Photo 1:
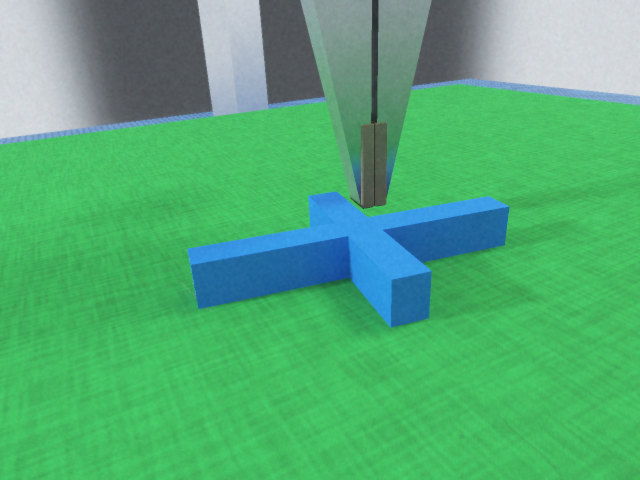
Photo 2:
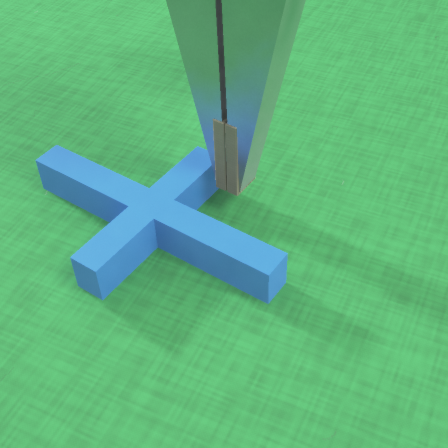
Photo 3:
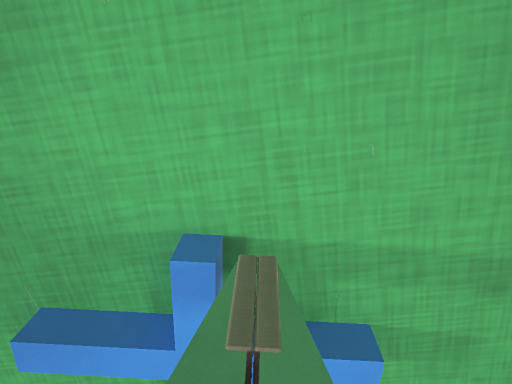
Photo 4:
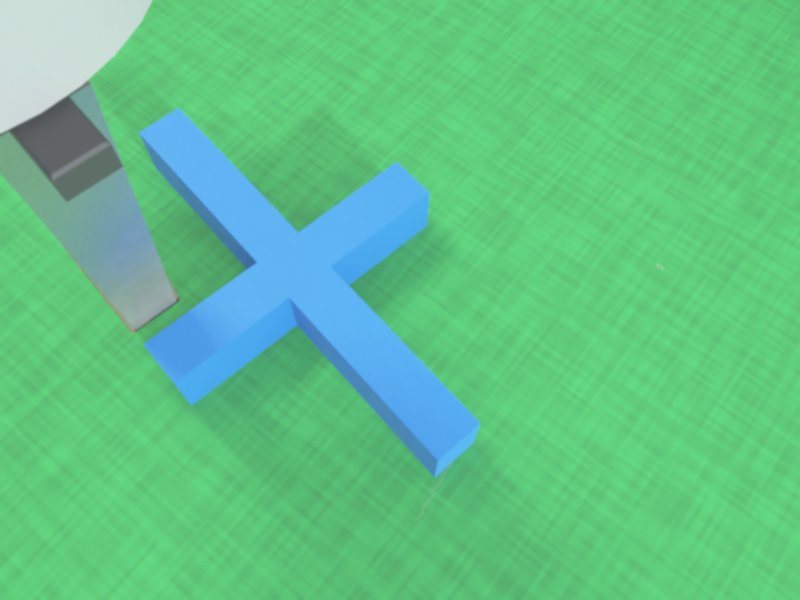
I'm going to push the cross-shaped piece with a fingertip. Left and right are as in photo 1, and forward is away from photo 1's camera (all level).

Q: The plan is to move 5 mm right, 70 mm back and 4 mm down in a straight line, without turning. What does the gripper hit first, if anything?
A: The cross-shaped piece
